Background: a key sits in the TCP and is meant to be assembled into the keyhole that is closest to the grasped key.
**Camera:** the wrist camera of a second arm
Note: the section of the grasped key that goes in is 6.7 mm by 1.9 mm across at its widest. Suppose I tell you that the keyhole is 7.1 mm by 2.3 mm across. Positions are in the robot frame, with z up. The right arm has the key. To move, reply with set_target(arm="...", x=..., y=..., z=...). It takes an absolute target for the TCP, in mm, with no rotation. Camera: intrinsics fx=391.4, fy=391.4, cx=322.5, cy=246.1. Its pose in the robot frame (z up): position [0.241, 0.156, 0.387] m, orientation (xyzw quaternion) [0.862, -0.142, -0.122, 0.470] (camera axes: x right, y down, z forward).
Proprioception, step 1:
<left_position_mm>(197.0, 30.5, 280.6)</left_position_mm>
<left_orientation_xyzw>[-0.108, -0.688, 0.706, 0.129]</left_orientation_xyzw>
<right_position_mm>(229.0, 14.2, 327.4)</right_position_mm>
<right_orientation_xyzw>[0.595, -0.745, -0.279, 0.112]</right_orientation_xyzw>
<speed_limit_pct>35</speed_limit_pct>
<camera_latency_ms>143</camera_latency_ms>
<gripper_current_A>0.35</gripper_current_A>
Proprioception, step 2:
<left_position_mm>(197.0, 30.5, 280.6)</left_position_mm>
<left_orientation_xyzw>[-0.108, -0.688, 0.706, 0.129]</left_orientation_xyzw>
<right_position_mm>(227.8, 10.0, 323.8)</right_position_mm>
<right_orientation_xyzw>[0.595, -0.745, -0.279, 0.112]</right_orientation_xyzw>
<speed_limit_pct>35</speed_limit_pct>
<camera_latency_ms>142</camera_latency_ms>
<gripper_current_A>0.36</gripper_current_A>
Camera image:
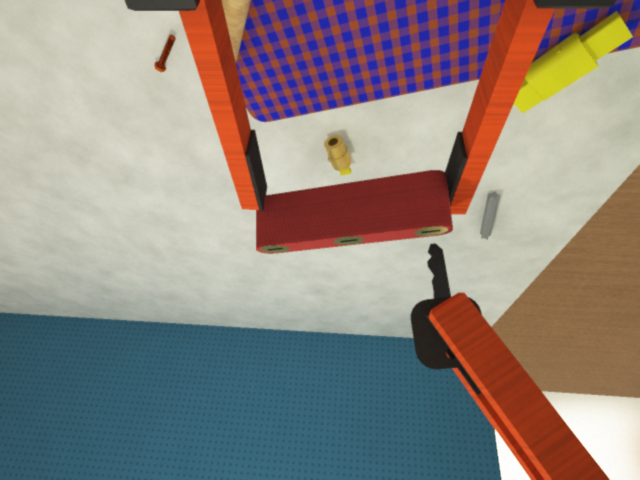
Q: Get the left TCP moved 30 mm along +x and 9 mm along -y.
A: set_target(arm="left", x=227.0, y=21.5, z=280.6)
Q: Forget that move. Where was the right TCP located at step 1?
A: (229.0, 14.2, 327.4)
